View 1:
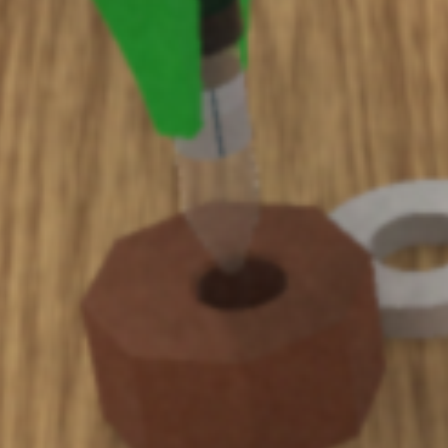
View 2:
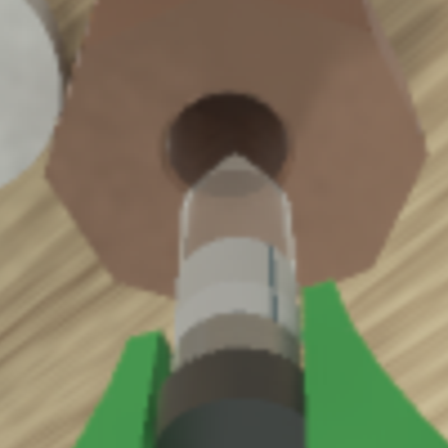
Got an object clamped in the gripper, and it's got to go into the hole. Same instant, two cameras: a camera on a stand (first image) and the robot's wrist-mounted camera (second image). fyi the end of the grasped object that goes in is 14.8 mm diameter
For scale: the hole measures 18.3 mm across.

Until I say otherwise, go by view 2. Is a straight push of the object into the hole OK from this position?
Yes. It's lined up and straight, so guide it straight in.
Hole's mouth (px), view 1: [240, 280]
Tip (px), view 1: [231, 267]
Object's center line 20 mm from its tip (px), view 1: [219, 181]
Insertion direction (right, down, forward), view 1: [0.11, 0.80, 0.59]
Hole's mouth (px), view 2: [227, 150]
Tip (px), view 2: [235, 166]
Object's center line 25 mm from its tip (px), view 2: [236, 264]
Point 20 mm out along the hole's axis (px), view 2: [228, 225]
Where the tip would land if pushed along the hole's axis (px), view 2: [235, 155]
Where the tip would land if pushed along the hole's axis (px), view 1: [234, 281]
